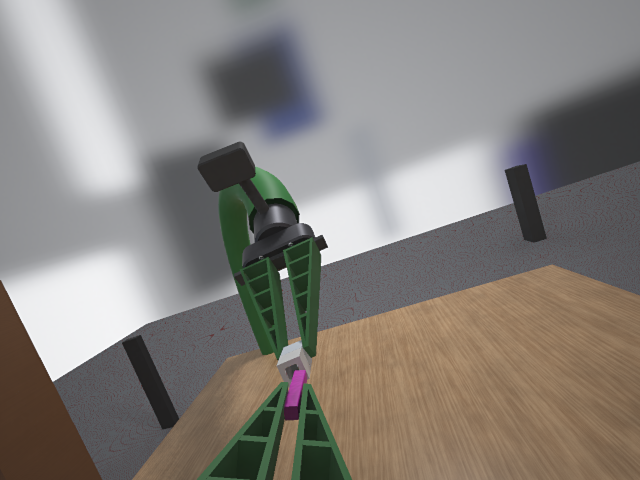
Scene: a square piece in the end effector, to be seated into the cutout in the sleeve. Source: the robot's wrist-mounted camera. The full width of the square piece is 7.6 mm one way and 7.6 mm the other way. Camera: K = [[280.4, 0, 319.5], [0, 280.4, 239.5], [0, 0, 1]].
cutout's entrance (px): (293, 372)
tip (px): (300, 375)
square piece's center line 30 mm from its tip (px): (293, 405)
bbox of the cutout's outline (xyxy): [284, 363, 301, 380]
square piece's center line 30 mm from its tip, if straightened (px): (295, 405)
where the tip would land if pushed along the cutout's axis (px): (301, 371)
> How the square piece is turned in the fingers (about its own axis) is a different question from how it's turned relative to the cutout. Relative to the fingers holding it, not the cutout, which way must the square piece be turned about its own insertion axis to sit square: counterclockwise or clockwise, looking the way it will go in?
Clockwise
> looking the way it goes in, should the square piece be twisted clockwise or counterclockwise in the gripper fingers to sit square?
clockwise
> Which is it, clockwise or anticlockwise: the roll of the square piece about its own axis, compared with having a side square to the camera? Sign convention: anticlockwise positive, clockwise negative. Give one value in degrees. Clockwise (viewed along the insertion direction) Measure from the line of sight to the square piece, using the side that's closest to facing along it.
21
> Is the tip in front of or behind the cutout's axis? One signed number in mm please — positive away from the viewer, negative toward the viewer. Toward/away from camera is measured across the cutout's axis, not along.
-2
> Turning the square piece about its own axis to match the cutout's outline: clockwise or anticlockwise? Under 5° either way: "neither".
anticlockwise
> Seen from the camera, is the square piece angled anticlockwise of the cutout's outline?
No
